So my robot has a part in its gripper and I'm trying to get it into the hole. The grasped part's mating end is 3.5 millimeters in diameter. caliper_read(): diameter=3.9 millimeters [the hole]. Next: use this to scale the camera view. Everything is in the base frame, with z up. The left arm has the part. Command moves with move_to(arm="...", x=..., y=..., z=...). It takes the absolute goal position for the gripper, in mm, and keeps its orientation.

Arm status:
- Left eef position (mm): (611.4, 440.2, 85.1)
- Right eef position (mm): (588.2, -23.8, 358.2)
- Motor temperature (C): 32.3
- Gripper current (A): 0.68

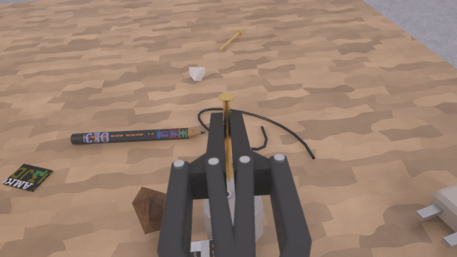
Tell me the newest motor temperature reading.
32.3 C
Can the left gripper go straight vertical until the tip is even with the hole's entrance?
move_to(arm="left", x=611.4, y=440.2, z=74.5)
